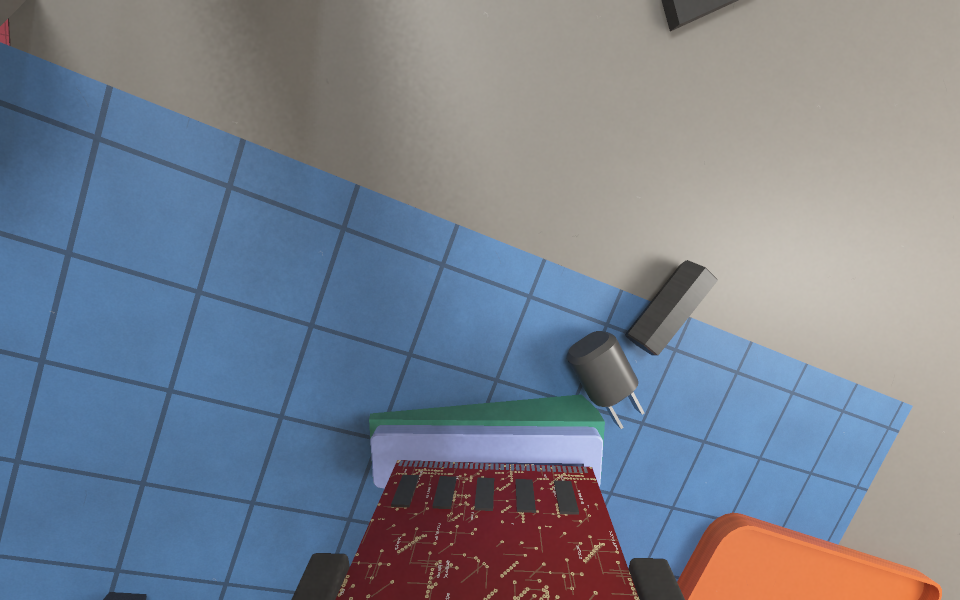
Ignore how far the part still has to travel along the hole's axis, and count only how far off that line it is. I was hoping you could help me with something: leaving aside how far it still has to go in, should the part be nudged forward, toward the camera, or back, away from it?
back
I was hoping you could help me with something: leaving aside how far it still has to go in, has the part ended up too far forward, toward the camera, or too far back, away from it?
forward
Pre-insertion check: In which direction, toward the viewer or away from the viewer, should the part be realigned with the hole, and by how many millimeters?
Away from the viewer, 8 mm
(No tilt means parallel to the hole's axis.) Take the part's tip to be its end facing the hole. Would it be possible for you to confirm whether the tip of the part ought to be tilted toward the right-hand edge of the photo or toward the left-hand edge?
It ought to be tilted toward the left-hand edge.
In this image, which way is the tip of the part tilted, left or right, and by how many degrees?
Right, 2 degrees
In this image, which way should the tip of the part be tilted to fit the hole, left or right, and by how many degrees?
Left, 2 degrees
